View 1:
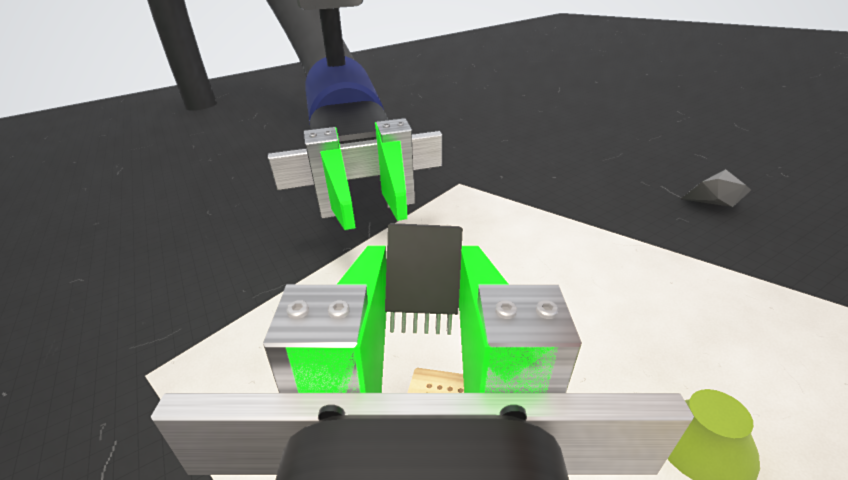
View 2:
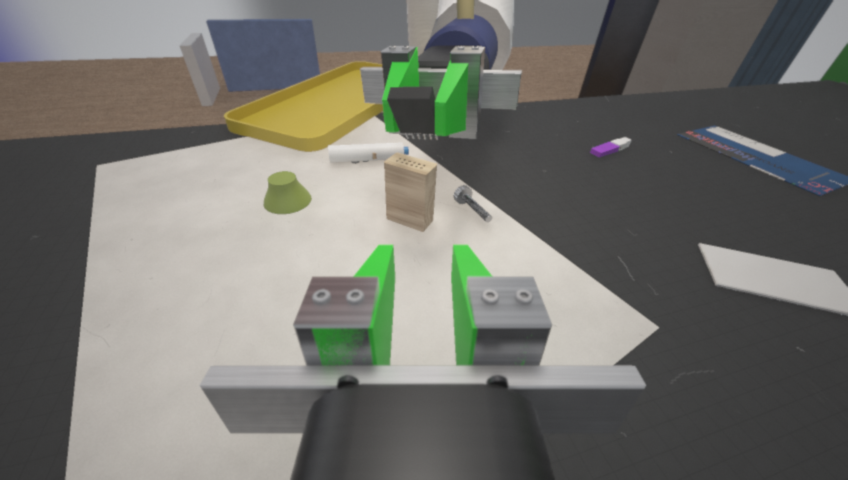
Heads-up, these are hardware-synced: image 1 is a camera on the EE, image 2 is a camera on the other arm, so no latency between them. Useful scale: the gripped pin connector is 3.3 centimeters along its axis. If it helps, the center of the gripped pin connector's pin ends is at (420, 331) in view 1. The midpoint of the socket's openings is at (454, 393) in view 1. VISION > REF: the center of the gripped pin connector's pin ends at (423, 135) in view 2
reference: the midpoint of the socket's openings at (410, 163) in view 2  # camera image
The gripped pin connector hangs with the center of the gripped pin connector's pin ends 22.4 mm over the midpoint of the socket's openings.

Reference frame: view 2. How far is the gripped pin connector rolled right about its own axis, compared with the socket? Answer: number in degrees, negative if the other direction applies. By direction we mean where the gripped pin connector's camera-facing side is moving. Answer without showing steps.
14.4
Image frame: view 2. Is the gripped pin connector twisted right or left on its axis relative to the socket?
Right
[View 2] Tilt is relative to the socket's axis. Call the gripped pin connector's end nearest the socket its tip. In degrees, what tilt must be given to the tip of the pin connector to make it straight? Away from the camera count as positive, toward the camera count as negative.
-27.2°
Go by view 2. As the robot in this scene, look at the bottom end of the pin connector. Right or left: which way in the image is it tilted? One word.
right
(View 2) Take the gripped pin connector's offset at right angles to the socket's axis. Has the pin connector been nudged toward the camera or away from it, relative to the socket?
Toward it
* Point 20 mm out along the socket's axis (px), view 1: (451, 352)
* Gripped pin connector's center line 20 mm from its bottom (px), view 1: (423, 267)
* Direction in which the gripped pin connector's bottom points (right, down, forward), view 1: [-0.04, 1.00, 0.08]
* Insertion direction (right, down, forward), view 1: [0.08, 0.83, 0.56]
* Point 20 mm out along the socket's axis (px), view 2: (410, 132)
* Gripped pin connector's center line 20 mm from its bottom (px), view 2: (415, 111)
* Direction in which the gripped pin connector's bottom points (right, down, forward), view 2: [0.20, 0.37, 0.91]
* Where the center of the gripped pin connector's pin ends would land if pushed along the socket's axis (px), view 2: (421, 170)
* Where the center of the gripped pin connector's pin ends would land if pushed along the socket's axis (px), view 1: (426, 378)
